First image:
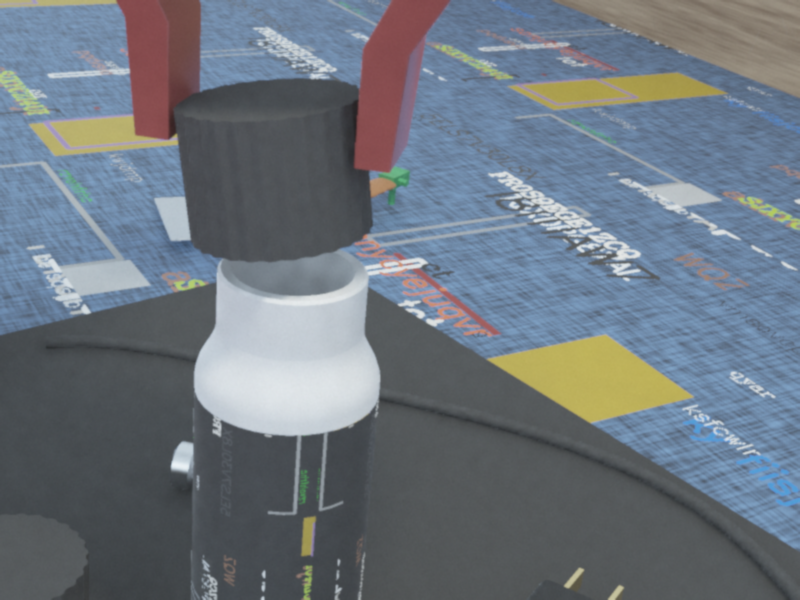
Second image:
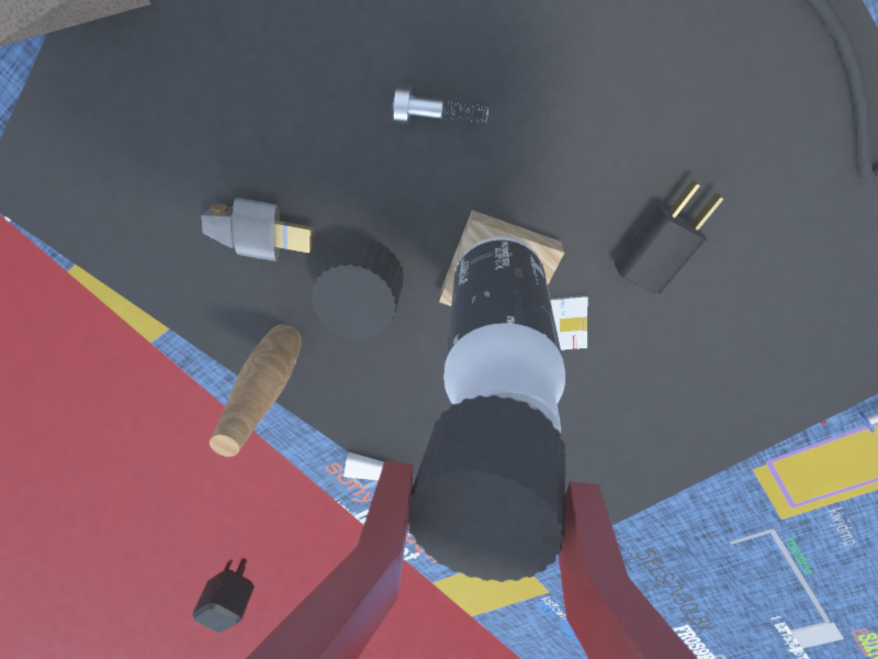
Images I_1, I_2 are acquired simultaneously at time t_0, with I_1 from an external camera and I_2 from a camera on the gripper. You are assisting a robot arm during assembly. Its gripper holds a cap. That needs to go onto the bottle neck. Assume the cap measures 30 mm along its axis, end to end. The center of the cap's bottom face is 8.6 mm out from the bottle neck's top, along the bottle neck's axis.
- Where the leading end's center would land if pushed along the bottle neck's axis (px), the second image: (496, 429)
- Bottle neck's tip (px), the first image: (293, 268)
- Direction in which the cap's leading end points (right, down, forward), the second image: [0.22, -0.49, 0.84]
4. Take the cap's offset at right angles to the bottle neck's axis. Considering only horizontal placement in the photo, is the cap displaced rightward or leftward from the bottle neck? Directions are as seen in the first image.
It's displaced leftward.
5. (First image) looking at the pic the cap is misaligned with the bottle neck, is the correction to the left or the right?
to the right
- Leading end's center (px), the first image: (282, 230)
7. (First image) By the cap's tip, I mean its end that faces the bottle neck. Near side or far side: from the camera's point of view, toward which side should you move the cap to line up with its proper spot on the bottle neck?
Near side
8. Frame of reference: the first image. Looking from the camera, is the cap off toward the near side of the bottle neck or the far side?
Far side
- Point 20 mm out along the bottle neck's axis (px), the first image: (298, 186)
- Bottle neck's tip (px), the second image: (506, 432)
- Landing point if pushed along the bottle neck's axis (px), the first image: (280, 265)
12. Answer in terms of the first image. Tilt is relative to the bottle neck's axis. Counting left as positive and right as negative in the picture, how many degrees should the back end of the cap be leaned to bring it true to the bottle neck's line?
-8°
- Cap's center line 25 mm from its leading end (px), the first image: (271, 120)
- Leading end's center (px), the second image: (497, 449)
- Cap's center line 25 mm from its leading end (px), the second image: (484, 514)
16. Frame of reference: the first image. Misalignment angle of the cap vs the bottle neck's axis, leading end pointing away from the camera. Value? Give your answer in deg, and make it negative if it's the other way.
-4
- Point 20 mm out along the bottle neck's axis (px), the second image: (508, 482)
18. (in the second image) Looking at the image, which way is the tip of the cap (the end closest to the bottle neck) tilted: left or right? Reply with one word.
right
